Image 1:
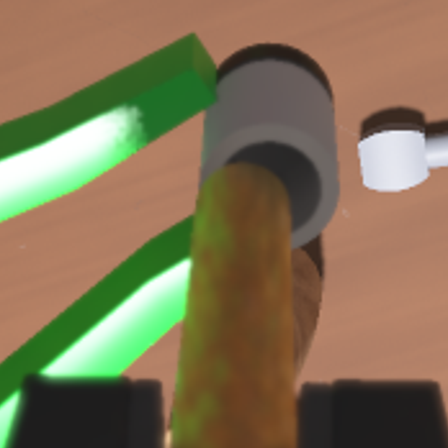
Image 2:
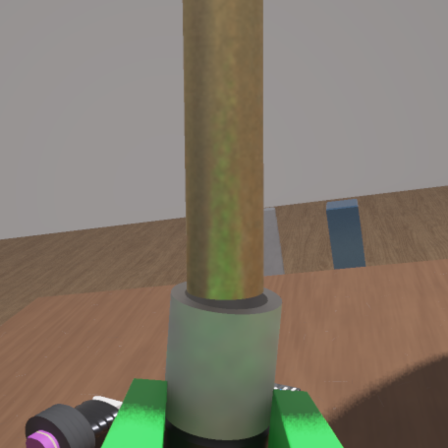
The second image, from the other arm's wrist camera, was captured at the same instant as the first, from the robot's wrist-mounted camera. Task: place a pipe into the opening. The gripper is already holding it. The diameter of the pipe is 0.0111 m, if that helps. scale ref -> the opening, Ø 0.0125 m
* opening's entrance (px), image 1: (269, 190)
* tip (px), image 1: (242, 208)
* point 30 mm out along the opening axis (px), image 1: (268, 322)
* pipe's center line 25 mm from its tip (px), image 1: (239, 297)
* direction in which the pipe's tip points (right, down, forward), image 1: [0.01, -0.56, 0.83]
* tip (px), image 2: (225, 289)
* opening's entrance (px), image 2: (226, 295)
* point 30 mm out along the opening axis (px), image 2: (242, 93)
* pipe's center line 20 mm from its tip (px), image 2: (223, 151)
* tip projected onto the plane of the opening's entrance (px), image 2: (224, 302)
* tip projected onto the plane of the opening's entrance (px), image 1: (243, 200)
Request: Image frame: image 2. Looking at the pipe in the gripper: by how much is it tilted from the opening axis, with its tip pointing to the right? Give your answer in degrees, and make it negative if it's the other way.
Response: 5
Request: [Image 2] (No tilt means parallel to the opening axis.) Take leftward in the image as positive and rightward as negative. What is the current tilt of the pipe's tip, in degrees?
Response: -5°
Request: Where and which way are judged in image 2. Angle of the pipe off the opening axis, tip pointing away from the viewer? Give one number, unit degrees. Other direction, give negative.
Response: -3
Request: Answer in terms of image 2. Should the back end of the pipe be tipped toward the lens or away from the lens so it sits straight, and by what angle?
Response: Toward the lens, 3°
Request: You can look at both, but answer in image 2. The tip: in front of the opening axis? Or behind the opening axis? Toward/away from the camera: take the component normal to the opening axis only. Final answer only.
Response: in front
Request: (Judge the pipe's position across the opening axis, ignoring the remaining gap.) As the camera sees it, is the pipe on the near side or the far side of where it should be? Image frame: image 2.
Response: the near side
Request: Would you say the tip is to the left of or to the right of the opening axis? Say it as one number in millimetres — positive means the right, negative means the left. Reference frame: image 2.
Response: -0.2
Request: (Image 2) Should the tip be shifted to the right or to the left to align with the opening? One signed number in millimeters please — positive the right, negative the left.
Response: 0.2
